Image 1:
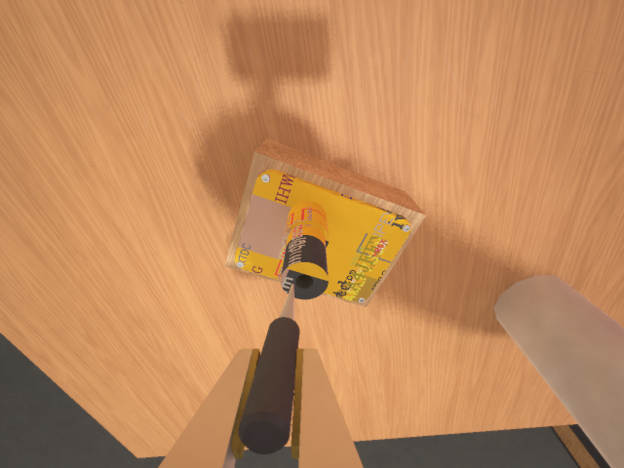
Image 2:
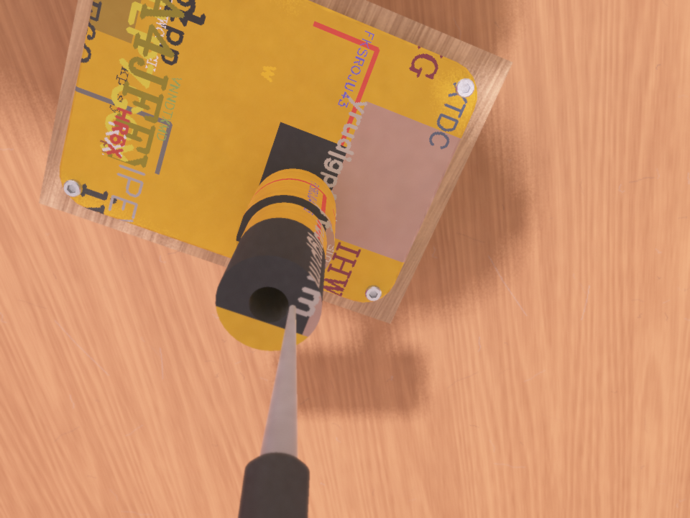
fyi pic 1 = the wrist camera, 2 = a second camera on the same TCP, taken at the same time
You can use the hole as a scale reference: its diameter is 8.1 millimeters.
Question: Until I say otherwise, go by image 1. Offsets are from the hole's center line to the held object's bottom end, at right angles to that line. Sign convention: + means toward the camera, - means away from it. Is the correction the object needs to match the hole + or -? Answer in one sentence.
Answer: The correction is +.
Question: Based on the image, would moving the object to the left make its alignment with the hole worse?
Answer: Yes
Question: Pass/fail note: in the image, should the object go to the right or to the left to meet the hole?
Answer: To the right
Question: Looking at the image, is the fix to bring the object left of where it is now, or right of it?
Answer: The fix is to bring it right.
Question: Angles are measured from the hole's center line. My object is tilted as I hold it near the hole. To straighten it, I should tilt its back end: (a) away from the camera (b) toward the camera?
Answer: a
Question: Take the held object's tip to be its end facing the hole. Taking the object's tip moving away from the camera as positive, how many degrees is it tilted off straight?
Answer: 17°
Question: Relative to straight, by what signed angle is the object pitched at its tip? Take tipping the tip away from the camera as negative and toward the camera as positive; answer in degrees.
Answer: -17°
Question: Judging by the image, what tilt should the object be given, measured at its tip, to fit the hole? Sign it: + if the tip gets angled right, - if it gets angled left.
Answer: -2°
